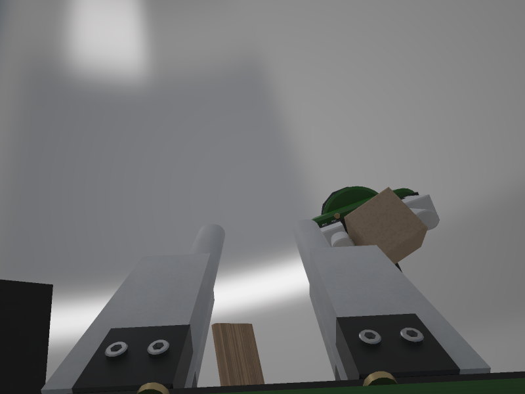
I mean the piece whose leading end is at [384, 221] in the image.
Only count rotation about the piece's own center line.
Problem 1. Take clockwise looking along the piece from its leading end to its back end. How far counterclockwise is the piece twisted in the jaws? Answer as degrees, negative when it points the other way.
16
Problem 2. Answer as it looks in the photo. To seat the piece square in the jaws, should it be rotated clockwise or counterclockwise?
clockwise
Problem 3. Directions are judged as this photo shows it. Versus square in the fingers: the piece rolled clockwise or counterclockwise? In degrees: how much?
16 deg counterclockwise
